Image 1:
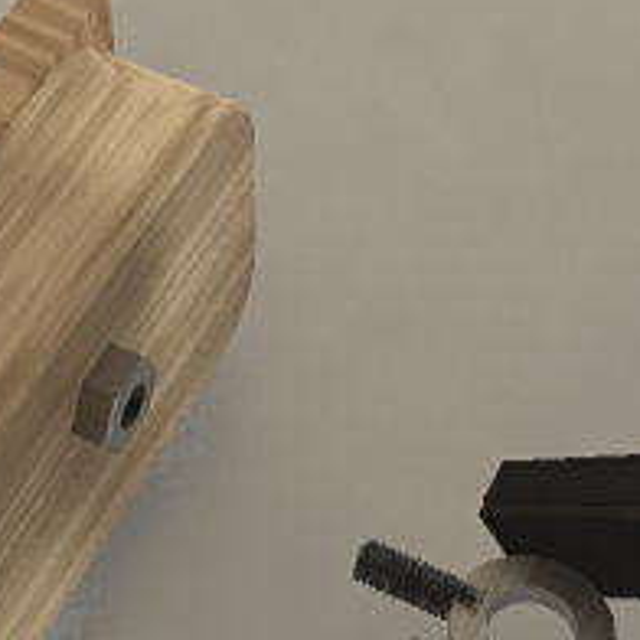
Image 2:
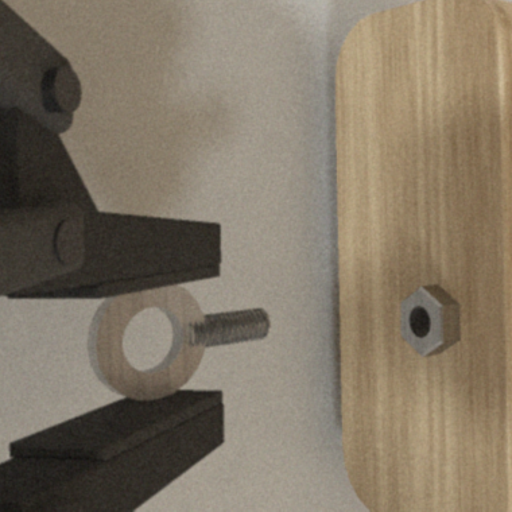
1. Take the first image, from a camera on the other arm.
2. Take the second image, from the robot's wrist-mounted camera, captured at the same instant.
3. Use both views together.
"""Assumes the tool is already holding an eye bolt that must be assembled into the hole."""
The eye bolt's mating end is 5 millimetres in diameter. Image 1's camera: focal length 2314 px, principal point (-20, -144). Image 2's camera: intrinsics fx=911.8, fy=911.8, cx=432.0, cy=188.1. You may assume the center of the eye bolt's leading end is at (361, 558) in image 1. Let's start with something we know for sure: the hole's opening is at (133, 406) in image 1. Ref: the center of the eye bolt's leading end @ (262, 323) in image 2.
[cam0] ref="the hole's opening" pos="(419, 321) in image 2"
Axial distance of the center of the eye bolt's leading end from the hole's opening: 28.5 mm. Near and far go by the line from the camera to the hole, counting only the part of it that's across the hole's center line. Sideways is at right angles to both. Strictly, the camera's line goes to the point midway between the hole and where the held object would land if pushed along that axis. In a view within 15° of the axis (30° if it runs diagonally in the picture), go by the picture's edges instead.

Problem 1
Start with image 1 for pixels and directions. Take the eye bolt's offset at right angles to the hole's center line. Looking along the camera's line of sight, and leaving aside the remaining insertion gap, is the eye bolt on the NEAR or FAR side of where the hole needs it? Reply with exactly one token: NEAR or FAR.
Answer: FAR
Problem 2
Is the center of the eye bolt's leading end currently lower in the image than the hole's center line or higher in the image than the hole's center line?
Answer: Lower
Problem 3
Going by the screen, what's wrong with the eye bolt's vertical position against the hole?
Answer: It's low
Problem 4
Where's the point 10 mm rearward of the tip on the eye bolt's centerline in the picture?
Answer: (450, 598)
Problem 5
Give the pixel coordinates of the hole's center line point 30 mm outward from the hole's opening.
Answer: (385, 521)
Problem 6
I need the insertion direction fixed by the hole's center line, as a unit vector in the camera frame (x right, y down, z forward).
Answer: [-0.85, -0.29, 0.45]
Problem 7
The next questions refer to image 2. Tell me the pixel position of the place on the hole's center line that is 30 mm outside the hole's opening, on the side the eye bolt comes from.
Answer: (271, 342)
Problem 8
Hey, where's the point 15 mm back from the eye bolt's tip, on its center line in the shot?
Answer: (172, 335)
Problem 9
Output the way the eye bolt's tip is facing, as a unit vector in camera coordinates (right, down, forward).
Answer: [0.71, -0.01, 0.70]
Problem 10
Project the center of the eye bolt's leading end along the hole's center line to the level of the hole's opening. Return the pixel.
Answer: (401, 306)
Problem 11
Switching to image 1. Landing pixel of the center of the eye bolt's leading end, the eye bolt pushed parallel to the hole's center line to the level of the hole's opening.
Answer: (124, 447)
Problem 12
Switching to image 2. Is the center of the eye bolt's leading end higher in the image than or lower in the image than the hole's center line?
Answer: Higher
